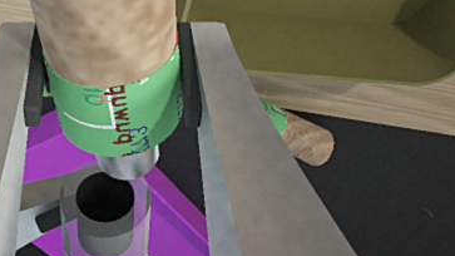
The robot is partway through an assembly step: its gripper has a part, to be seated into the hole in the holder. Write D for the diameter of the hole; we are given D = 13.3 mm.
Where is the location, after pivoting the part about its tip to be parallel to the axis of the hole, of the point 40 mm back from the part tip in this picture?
[131, 3]

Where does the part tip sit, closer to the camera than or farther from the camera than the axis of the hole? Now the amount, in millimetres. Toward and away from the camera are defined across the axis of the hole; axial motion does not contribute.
Closer, 1.4 mm

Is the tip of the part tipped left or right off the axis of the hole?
Right

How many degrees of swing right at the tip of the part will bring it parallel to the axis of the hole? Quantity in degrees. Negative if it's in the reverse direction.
-7

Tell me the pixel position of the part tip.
[127, 154]

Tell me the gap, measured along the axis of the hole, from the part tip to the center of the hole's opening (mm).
16.3 mm

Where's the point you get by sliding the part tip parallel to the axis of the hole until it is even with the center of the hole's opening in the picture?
[126, 201]

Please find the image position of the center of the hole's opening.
[105, 196]

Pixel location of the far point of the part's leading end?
[127, 131]

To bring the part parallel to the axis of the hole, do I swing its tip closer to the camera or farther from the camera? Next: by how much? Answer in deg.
0°

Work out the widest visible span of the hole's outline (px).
59 px

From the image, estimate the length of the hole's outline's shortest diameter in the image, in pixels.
51 px
